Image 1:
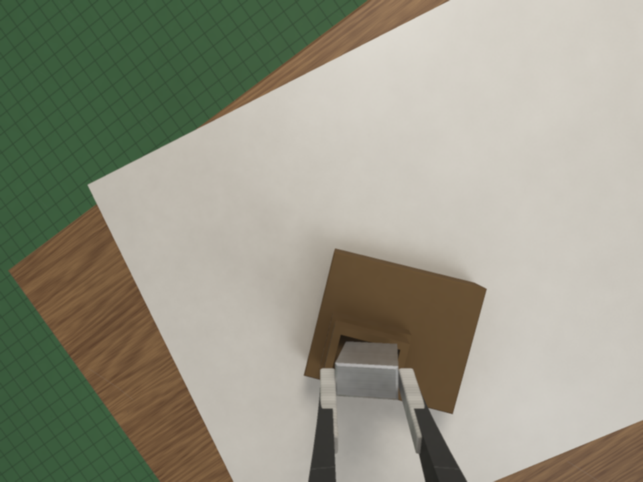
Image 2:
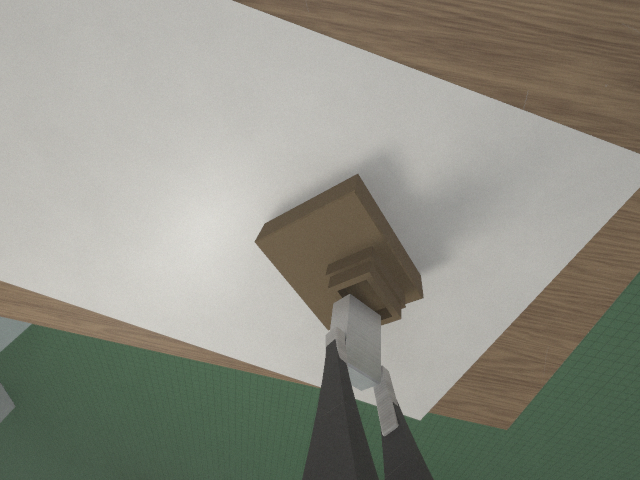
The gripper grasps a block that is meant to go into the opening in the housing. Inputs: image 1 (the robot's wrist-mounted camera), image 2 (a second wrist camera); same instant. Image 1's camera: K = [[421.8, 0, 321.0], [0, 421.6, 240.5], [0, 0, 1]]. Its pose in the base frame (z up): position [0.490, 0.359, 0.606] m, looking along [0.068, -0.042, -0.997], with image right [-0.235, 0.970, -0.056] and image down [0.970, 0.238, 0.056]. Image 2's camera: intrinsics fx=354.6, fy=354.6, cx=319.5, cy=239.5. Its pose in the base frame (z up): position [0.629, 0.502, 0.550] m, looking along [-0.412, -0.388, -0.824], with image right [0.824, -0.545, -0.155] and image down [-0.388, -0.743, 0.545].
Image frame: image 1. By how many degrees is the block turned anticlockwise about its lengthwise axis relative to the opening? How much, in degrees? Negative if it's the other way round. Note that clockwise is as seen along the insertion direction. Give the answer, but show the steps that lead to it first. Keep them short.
Across its tip, its midline runs from [348, 354] to [395, 357]
Matched to the opening, that would run from [348, 349] to [394, 362]
So it's rolled about 14° anticlockwise
Answer: 14
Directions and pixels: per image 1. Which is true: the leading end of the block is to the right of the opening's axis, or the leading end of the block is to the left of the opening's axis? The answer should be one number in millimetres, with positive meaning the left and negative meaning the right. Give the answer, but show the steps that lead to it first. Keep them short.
Tip at [371, 355], opening at [365, 360]
Gap along the axis ≈ 3.4 mm
Pushed straight in, it lands at [370, 353]
Its miss has a component of 6.1 px to the right
Scale that way ≈ 2.06 px/mm
Offset = 6.1 / 2.06 = 3.0 mm
Answer: -3.0
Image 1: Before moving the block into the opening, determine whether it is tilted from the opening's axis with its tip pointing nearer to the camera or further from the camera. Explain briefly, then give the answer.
Tip at [371, 355]
30 mm back along its center line: [367, 373]
If it were straight, that would be at [375, 379]
The difference has a component of 6.8 px nearer to the camera
At about 2.41 px/mm, that's 6.8 / 2.41 = 2.8 mm
Its rear end leans asin(2.8 / 30) = 5° that way, so its tip points further from the camera
Answer: further
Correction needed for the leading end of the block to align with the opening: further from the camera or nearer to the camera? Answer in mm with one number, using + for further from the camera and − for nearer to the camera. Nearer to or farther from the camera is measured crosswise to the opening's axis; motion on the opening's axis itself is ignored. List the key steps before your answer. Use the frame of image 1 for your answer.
Image 1: tip at [371, 355], opening at [365, 360]
Image 2: tip at [357, 308], opening at [365, 303]
Let g be the gap along the axis, d the offset away from image 1's camera, and s the offset to the right in image 1
s ≈ 2.9 mm
In image 1 it looks -1.7 mm out along the axis: 0.33 g + 0.94 d - 0.02 s = -1.7
In image 2 it looks 2.8 mm out along the axis: 0.69 g - 0.6 d - 0.41 s = 2.8
Solving: g = 3.3 mm, d = -2.9 mm
Answer: 2.9
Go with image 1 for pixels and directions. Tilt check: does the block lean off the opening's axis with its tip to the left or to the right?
right
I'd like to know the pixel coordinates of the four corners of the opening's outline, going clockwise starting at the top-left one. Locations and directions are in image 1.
[340, 334], [400, 349], [391, 385], [331, 370]
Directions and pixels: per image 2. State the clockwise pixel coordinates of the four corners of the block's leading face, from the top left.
[335, 302], [350, 293], [378, 314], [364, 322]
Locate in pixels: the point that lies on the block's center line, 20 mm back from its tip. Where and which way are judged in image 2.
[355, 339]
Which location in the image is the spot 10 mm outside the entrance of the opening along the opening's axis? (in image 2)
[364, 316]
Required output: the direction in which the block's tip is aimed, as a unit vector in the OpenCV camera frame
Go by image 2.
[0.13, -0.65, 0.75]
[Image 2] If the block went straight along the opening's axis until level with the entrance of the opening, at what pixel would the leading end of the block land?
[357, 304]
